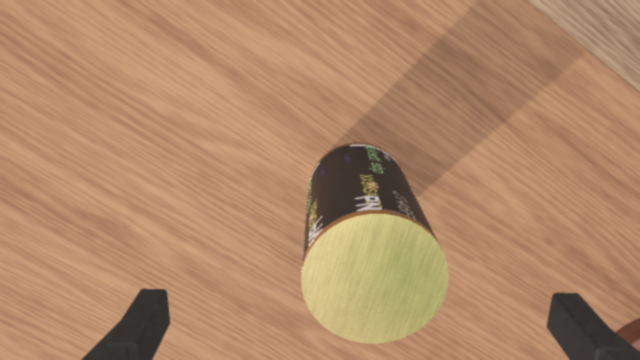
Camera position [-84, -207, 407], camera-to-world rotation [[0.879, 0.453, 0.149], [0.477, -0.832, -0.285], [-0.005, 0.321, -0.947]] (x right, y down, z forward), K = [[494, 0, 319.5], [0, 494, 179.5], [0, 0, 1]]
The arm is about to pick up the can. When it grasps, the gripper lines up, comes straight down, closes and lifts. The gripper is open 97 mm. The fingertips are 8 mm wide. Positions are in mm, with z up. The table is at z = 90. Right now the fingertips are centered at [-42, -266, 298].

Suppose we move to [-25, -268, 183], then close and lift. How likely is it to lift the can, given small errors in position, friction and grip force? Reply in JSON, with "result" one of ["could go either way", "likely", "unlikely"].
{"result": "unlikely"}

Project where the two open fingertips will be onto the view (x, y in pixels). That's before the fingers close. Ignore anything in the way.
[268, 189] and [470, 191]
